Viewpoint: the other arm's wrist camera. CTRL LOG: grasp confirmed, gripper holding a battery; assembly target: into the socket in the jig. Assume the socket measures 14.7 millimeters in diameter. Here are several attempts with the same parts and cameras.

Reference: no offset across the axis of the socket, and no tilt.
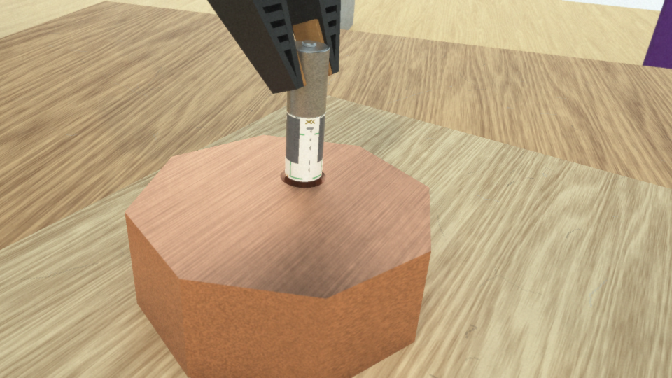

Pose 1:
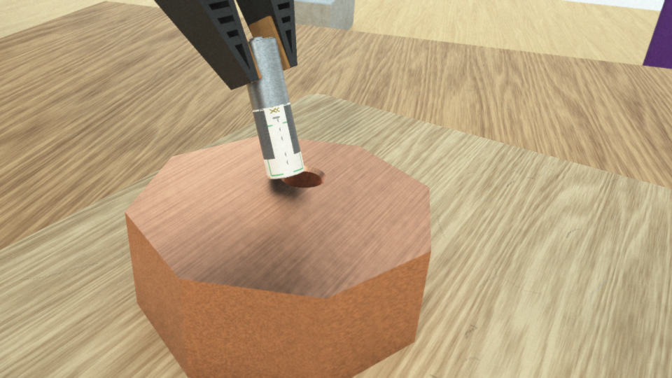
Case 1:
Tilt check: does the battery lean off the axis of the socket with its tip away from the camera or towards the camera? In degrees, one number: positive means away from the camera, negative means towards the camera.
-19

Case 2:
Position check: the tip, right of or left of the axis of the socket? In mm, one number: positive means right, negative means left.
-6

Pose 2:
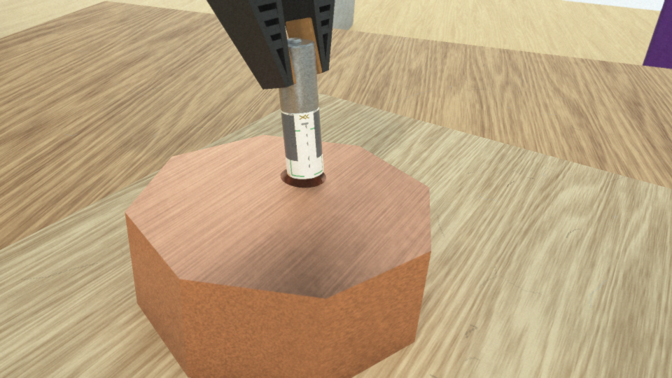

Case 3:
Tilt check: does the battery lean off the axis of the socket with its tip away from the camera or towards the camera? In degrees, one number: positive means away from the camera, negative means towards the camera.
-4

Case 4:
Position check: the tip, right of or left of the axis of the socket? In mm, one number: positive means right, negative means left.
1
